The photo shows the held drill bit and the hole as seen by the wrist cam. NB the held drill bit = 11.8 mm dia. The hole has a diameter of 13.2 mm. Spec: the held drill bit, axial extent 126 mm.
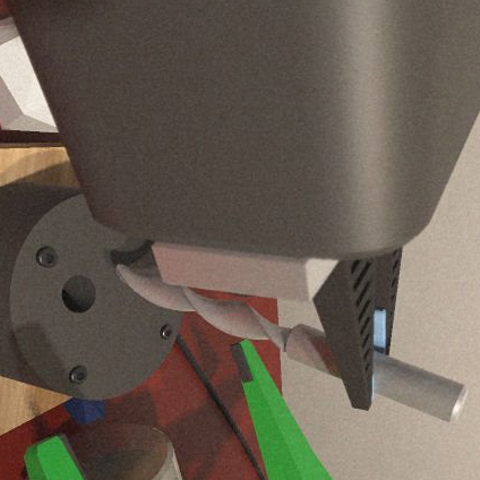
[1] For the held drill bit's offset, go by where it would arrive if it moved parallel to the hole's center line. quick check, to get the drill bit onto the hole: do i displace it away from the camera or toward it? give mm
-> toward the camera, 9 mm
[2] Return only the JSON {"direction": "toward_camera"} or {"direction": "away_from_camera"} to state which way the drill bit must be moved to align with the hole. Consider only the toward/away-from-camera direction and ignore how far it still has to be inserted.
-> {"direction": "toward_camera"}
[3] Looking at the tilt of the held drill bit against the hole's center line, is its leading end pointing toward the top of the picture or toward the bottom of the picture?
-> Up
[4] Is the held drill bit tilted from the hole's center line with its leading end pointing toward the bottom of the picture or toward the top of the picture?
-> Up
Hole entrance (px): (79, 294)
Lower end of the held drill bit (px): (127, 275)
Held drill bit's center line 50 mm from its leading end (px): (243, 320)
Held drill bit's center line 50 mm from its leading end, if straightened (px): (248, 298)
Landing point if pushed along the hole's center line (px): (104, 270)
